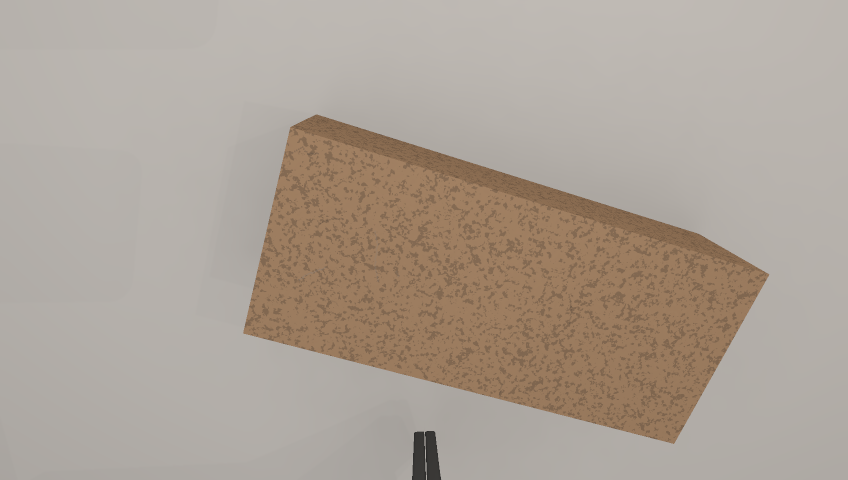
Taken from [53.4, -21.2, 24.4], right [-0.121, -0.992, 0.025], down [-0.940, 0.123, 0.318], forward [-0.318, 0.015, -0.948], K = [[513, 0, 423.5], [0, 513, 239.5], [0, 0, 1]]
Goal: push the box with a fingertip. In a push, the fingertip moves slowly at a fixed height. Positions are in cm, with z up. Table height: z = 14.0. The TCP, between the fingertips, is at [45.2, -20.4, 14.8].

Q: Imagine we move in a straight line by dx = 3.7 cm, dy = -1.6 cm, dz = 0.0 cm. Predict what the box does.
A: It slides along with almost no turn.

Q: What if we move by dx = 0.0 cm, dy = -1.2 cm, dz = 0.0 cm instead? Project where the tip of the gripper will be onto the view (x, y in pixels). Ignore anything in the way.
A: [479, 439]
